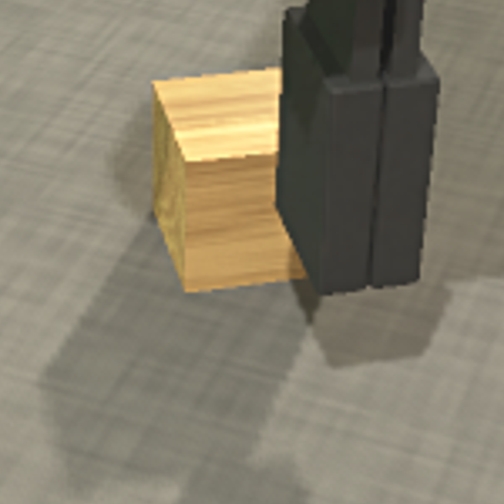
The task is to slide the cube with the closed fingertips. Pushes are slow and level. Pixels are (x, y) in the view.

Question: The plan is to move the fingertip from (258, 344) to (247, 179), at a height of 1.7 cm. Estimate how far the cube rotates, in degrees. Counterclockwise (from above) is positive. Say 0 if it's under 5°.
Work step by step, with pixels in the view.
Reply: In the view, it goes mostly up.
The center of mass is at (243, 177). Projected to the push's height, it's at (244, 147).
The push's line passes through the center of mass.
Pushing up, through the center of mass, slides it with almost no turn.
Answer: 0
